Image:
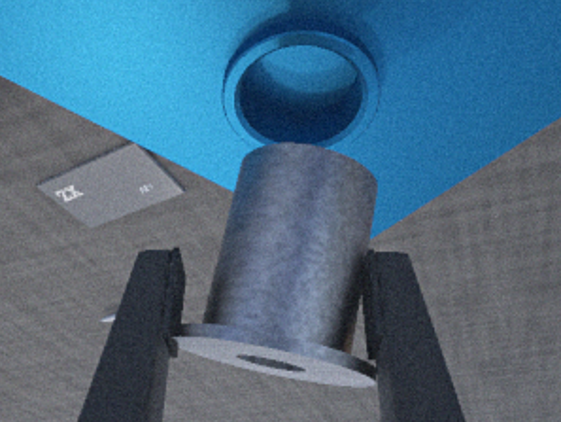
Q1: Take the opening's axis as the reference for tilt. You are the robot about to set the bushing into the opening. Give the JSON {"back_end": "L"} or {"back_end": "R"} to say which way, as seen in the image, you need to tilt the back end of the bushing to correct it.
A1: {"back_end": "R"}
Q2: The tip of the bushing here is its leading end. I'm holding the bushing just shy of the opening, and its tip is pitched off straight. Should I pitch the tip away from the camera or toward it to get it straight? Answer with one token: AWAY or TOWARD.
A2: AWAY
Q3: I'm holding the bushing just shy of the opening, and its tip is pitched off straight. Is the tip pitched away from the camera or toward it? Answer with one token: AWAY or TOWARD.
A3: TOWARD
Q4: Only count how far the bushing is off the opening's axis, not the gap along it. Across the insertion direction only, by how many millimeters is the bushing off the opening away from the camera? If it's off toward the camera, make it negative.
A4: -1 mm
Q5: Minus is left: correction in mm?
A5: -1 mm
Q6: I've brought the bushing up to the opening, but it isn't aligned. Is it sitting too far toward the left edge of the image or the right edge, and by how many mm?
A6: The right edge, 1 mm
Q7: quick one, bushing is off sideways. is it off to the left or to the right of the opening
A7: to the right
